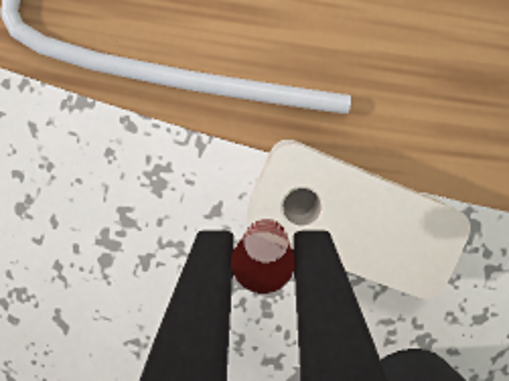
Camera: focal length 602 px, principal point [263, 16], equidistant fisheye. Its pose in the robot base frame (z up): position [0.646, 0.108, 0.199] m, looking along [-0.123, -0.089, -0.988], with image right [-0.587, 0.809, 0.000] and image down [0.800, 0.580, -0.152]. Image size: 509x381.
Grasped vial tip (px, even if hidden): [266, 240]
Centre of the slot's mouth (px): [302, 207]
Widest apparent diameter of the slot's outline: 39 px
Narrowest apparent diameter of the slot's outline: 37 px
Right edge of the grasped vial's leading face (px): [286, 240]
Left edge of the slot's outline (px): [283, 207]
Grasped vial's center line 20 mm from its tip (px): [265, 249]
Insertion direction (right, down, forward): [0.00, 0.15, 0.99]
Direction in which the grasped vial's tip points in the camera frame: [0.02, 0.28, 0.96]
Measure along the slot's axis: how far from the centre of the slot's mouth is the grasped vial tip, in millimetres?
Hard to tell from nearly end-on: roughly 27 to 46 mm. A side view would help.
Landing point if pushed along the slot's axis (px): [265, 208]
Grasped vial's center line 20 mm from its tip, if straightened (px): [266, 263]
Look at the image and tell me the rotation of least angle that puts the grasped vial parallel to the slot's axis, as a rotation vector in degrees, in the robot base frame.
[-5, 6, 0]
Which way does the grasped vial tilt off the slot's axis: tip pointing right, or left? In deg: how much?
1° right
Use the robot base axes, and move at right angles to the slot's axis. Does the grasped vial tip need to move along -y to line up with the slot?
No
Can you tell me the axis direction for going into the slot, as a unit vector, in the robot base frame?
[0.00, 0.00, -1.00]
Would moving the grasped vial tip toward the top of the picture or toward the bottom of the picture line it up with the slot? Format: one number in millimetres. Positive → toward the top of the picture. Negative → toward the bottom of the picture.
0.0
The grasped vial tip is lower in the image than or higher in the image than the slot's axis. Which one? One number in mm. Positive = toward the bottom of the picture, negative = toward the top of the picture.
0.0
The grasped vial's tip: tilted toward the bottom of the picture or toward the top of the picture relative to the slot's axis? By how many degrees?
8° down
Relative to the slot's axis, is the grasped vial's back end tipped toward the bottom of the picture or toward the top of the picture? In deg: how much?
8° up
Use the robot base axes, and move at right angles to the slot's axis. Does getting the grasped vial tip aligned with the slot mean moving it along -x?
Yes
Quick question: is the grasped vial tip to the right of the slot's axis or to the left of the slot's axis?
Left
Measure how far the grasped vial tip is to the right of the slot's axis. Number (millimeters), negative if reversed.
-10.5
